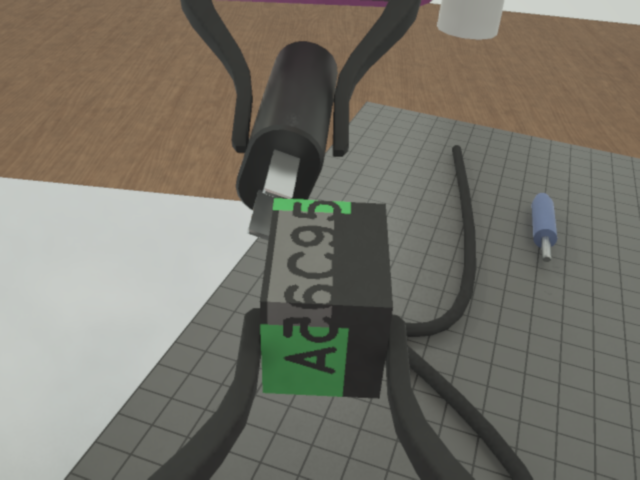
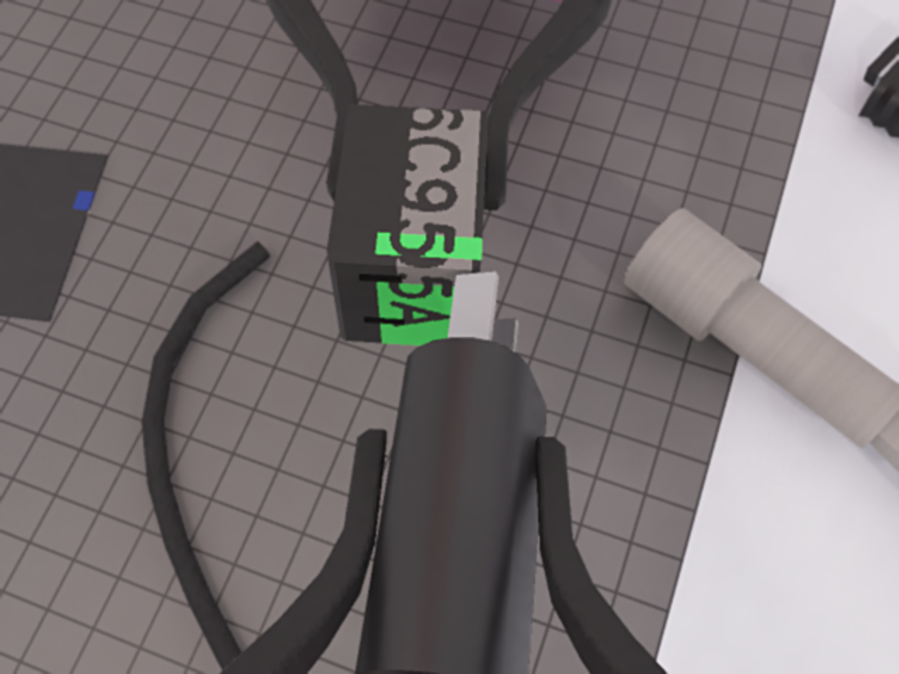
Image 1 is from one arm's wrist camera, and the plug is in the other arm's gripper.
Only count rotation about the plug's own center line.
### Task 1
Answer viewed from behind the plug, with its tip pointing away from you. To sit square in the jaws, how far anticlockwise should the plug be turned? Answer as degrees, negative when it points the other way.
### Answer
-18
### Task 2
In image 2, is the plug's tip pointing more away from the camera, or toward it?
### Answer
Away
